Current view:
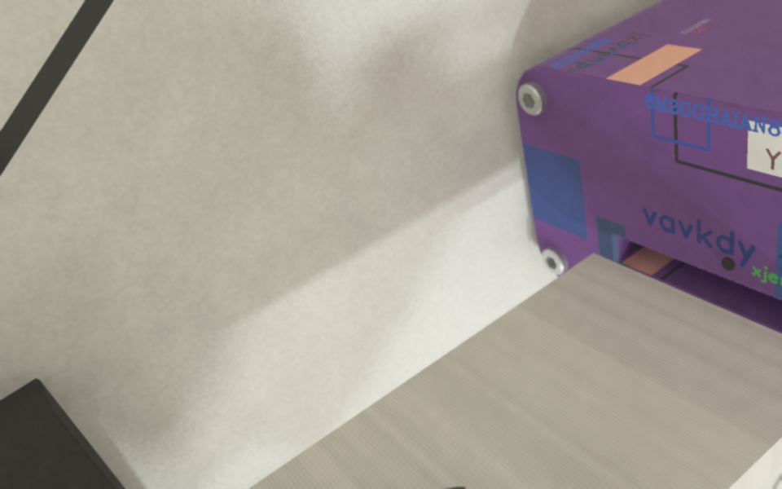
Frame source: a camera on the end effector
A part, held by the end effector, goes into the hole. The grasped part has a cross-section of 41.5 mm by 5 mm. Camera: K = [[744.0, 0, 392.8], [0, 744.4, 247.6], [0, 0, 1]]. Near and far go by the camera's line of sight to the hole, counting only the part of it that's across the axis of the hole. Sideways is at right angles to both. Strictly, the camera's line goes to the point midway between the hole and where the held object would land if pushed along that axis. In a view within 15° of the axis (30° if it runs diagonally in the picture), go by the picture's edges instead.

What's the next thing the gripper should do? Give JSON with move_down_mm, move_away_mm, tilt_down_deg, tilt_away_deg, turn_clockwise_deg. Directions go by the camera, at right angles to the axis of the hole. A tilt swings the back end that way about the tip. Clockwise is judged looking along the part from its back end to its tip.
{"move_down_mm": 0.1, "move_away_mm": 0.2, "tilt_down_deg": 0, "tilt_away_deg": 0, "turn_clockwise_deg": 0}
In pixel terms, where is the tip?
(706, 313)
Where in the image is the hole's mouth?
(728, 297)
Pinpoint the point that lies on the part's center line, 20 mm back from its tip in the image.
(612, 388)
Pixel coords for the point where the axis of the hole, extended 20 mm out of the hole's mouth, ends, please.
(639, 369)
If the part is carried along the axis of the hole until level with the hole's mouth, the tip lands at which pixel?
(728, 296)
